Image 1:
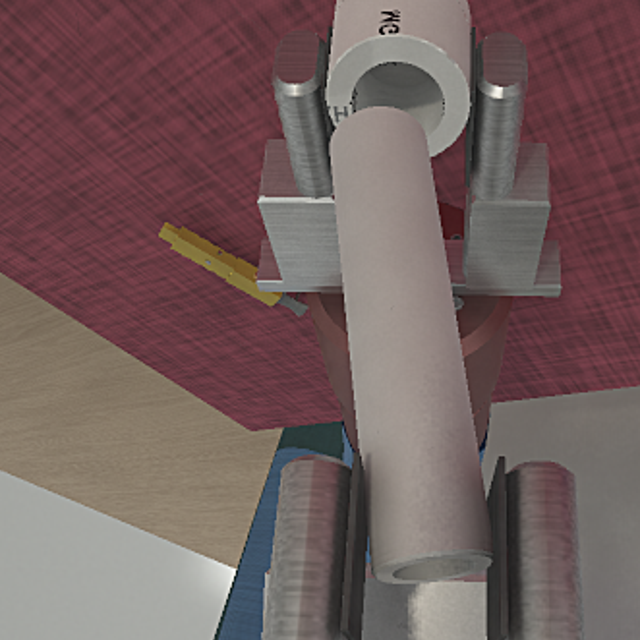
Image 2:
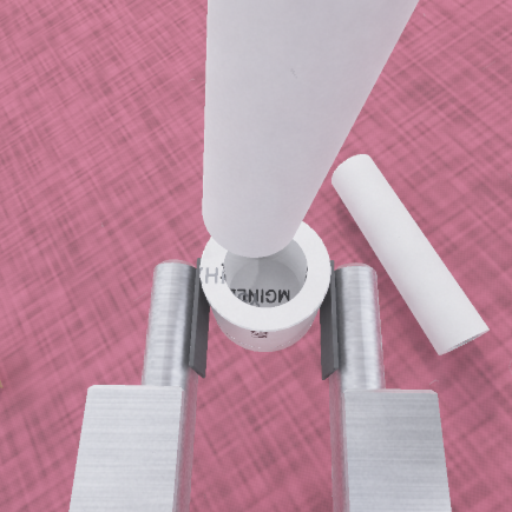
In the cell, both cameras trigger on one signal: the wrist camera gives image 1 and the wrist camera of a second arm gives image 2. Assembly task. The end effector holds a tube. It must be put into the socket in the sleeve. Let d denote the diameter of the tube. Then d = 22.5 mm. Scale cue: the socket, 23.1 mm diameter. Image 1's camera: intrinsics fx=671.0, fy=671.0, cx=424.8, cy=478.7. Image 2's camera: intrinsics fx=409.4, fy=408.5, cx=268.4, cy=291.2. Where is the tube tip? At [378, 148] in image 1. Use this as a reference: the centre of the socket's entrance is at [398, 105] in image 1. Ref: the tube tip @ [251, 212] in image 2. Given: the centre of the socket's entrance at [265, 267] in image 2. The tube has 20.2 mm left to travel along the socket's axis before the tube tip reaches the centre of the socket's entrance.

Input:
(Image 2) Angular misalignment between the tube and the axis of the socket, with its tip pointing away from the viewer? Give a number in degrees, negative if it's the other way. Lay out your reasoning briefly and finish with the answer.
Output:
If it were straight, the tube would be seen about 30° from end-on
It's seen about 29° from end-on
Its back end leans 30 - 29 = 1° toward the viewer, so its tip points away from the viewer
=> 1
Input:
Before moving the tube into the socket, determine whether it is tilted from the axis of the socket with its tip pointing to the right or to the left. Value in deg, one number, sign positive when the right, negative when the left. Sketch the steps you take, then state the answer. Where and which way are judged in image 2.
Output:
Tip at [251, 212]
30 mm back along its center line: [275, 123]
If it were straight, that would be at [247, 117]
The difference has a component of 28.1 px to the right
At about 6.22 px/mm, that's 28.1 / 6.22 = 4.5 mm
Its back end leans asin(4.5 / 30) = 9° that way, so its tip points to the left
=> -9
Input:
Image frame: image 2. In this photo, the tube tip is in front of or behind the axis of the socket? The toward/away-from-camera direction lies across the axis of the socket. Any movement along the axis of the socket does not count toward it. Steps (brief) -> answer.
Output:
Image 2: tip at [251, 212], socket at [265, 267]
Image 1: tip at [378, 148], socket at [398, 105]
Let g be the gap along the axis, d the offset away from image 2's camera, and s the offset to the right in image 2
s ≈ -3.2 mm
In image 2 it looks 12.6 mm out along the axis: 0.38 g + 0.92 d + 0.03 s = 12.6
In image 1 it looks 9.0 mm out along the axis: 0.64 g - 0.76 d - 0.1 s = 9.0
Solving: g = 20.1 mm, d = 5.5 mm
=> Behind
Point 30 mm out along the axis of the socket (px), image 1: [392, 199]
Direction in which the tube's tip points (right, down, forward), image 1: [-0.12, -0.93, 0.34]
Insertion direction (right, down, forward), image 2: [-0.01, 0.32, 0.95]
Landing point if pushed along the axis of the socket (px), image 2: [253, 249]
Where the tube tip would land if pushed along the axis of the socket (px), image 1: [383, 85]
